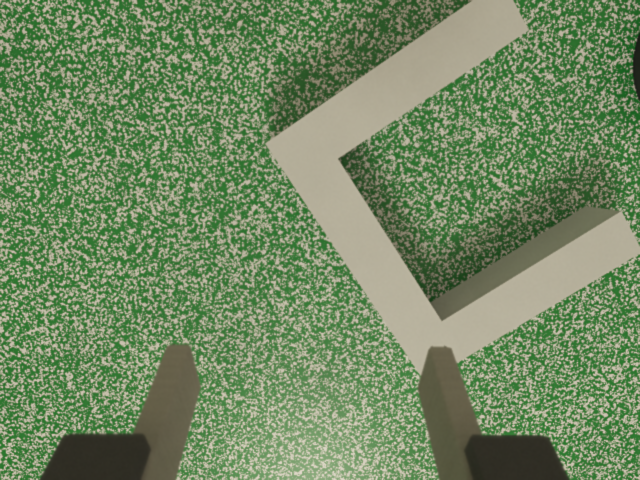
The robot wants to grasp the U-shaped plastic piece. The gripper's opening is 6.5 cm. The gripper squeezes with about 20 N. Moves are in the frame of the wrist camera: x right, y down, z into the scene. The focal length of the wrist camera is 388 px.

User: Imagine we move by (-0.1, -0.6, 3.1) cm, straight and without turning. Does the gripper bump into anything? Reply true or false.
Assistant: false
